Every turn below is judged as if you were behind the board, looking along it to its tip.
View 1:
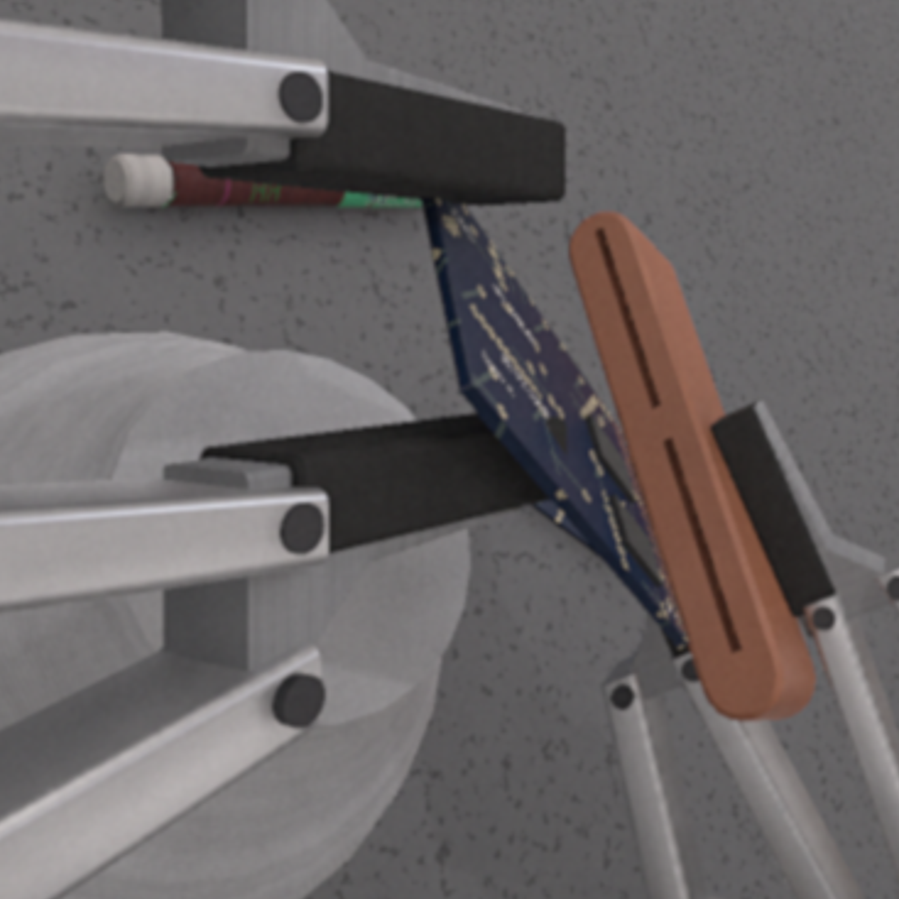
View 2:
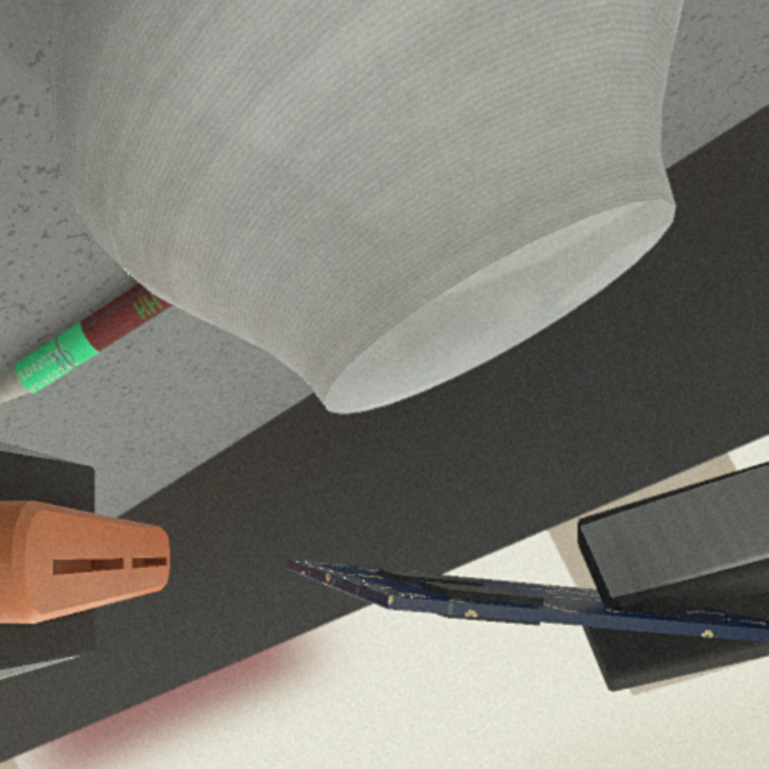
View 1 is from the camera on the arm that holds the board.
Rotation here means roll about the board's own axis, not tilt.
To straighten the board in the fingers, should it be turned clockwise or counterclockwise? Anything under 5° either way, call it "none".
Clockwise

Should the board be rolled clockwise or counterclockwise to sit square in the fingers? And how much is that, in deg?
Clockwise, 32°
